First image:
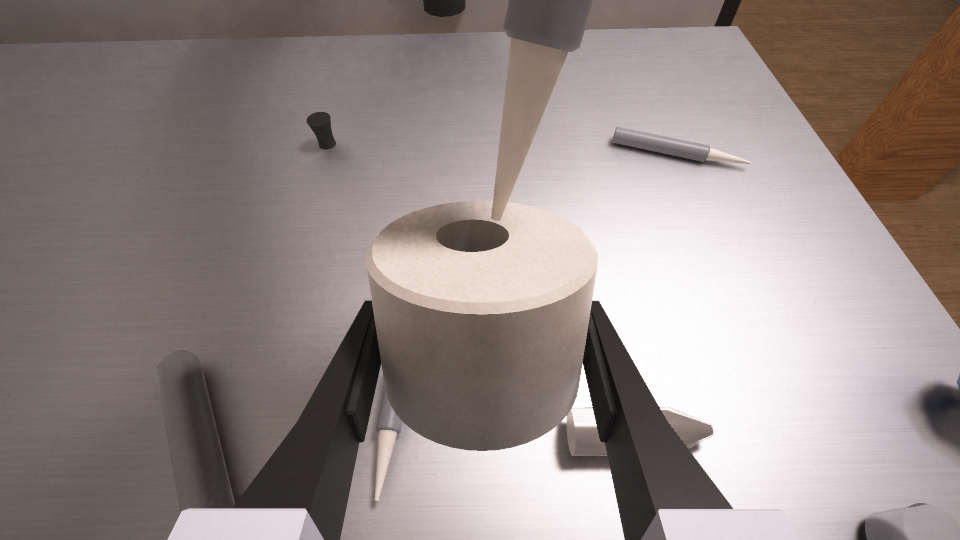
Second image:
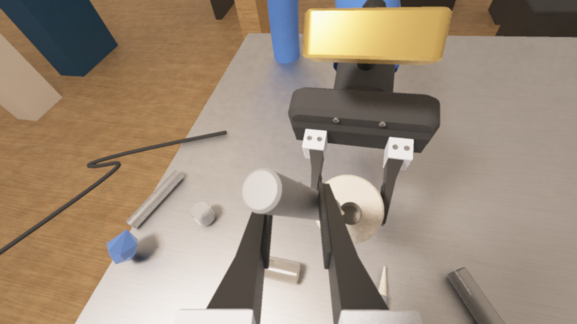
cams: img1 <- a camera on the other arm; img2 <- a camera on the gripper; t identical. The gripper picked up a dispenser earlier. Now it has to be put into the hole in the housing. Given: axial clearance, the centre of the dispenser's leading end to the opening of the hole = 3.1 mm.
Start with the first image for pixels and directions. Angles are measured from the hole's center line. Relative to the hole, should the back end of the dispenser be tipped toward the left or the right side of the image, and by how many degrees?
Toward the left side, 12 degrees
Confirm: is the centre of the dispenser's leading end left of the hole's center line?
No
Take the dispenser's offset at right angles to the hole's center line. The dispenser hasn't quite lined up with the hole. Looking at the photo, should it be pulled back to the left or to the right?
It should be pulled back to the left.
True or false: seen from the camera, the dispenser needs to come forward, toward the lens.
True
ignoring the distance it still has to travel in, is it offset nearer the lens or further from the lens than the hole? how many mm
further from the lens, 1.0 mm
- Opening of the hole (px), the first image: (472, 234)
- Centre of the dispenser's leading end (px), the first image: (495, 218)
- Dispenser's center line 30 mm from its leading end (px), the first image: (536, 57)
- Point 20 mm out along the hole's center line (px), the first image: (471, 134)
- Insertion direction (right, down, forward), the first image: [0.00, 0.86, 0.51]
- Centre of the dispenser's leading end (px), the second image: (342, 213)
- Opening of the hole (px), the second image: (350, 213)
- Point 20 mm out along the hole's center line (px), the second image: (351, 211)
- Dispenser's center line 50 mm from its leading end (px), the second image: (319, 206)
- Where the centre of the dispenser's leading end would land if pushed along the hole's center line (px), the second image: (342, 213)
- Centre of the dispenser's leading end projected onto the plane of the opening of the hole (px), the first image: (495, 232)
